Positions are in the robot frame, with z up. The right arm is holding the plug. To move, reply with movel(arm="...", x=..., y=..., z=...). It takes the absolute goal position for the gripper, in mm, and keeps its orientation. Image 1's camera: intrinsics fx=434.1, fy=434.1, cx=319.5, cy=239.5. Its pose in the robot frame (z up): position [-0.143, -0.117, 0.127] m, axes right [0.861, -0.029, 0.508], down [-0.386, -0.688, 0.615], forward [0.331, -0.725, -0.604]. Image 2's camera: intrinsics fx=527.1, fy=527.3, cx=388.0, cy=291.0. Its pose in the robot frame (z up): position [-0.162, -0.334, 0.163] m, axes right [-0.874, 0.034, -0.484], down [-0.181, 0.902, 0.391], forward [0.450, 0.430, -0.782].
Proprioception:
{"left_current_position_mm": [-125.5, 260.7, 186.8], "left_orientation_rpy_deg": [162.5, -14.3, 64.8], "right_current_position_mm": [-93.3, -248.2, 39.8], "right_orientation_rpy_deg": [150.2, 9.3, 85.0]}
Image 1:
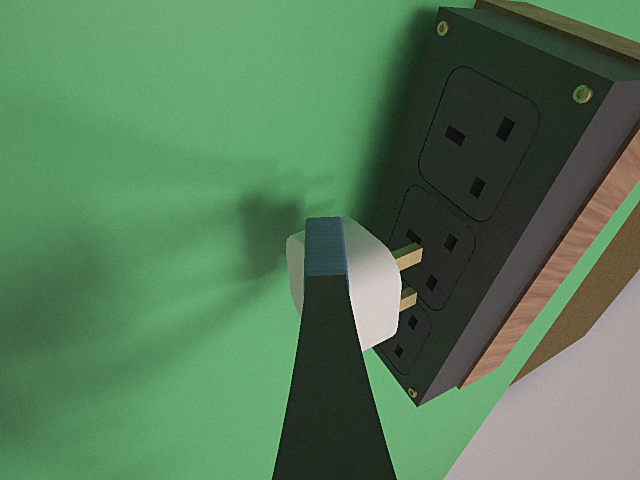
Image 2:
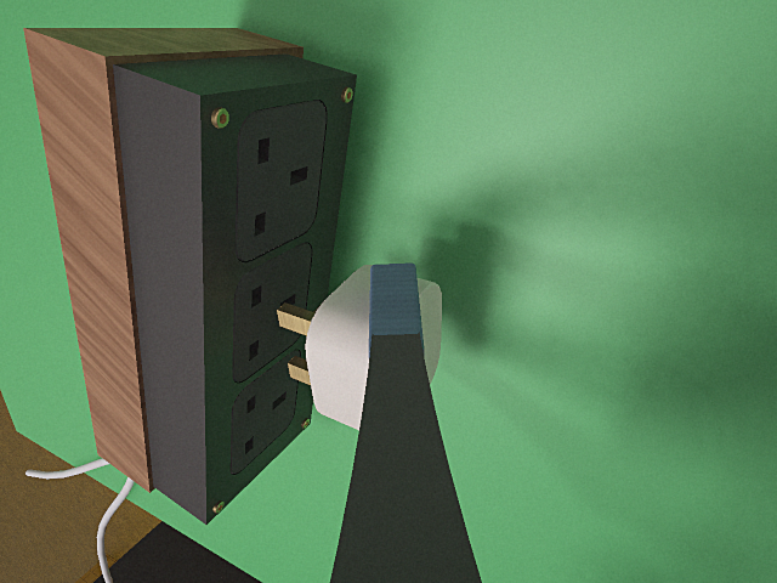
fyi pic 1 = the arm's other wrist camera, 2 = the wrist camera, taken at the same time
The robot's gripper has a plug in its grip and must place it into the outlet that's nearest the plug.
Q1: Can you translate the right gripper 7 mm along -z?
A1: movel(arm="right", x=-93.3, y=-248.2, z=32.8)

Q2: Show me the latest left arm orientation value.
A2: [162.5, -14.3, 64.8]
